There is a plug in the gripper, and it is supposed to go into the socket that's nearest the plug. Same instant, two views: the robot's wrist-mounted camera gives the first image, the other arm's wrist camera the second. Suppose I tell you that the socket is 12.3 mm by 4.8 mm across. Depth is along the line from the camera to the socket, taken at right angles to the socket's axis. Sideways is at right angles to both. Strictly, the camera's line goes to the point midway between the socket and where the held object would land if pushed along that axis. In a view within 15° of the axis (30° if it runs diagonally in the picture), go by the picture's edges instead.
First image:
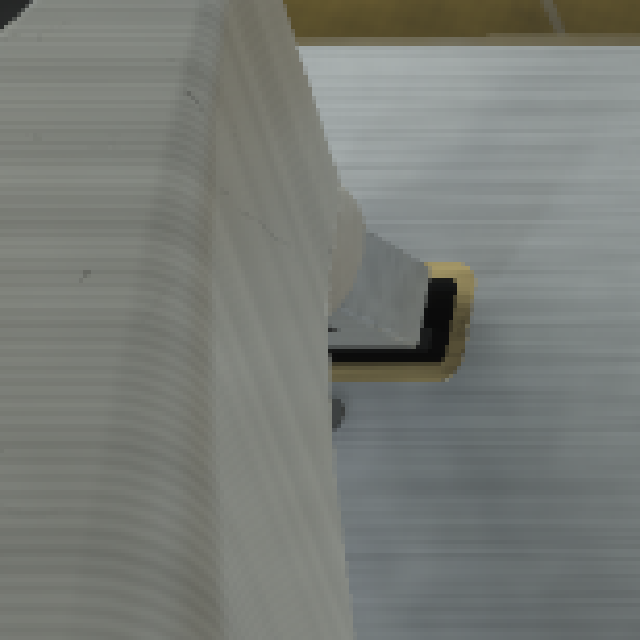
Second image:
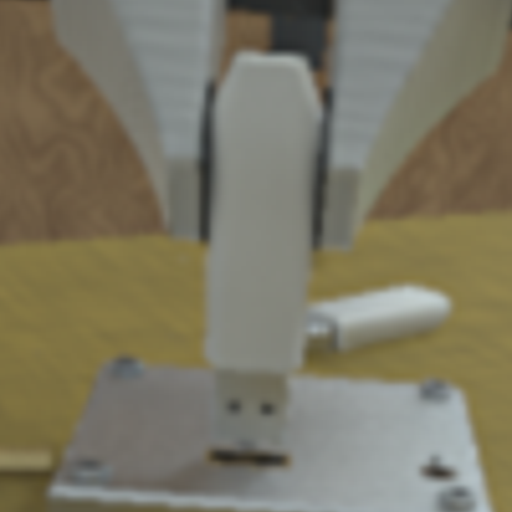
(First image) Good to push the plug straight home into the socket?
Yes. It's lined up and straight, so slide it straight in.
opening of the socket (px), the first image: (344,321)
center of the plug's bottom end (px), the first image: (318,307)
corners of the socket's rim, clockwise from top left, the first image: (245,279), (459,278), (444,364), (227,364)
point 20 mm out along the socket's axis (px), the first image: (168,238)
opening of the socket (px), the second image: (248,458)
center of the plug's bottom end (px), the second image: (249,437)
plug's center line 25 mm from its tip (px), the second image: (258,274)
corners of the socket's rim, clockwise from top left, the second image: (211,450), (285,455), (285,467), (209,461)
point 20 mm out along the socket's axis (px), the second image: (256,332)
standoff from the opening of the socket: 3.5 mm
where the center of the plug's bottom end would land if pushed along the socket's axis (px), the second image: (248,458)
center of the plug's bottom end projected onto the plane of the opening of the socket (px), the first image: (344,319)

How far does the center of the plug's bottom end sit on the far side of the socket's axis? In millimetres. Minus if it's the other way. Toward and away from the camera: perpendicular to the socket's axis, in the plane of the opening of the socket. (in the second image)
-0.1
